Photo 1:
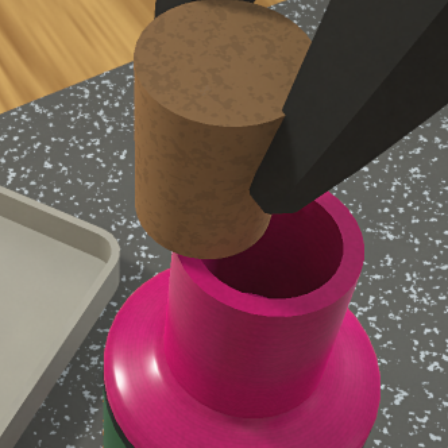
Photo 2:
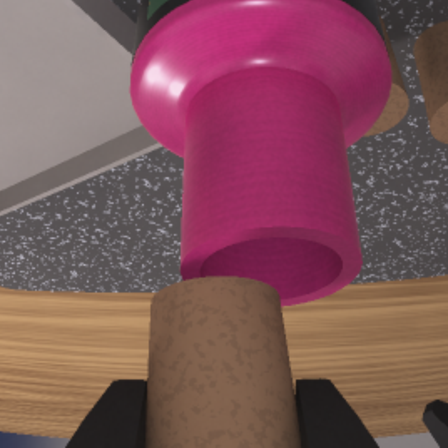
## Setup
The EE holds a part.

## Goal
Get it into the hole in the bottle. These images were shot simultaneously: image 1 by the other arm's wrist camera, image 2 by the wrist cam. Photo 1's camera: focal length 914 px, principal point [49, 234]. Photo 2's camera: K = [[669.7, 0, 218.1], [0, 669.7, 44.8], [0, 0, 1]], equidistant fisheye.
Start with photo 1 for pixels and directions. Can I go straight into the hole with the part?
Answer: No. Tilt the part's rear end 3° to the far side, pivoting on its leading end. Move the part 11.9 mm right and 3.1 mm to the near side. Then guide it straight in.
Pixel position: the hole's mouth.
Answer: [268, 238]
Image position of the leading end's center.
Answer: [202, 203]
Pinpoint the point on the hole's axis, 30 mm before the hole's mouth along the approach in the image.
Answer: [296, 110]
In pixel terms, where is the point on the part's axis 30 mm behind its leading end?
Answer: [222, 77]
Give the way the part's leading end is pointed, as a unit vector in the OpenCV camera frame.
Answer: [0.04, 0.59, 0.81]
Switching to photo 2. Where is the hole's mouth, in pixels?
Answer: [271, 271]
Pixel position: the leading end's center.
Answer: [215, 303]
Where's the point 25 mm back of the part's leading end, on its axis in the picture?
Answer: [222, 435]
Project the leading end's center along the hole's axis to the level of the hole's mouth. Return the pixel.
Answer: [215, 289]
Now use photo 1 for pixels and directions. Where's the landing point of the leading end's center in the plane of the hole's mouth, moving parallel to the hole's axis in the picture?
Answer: [201, 213]
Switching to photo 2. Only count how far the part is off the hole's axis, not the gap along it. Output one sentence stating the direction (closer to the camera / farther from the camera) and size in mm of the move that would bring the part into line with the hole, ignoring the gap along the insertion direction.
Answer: Move it 6.9 mm closer to the camera.
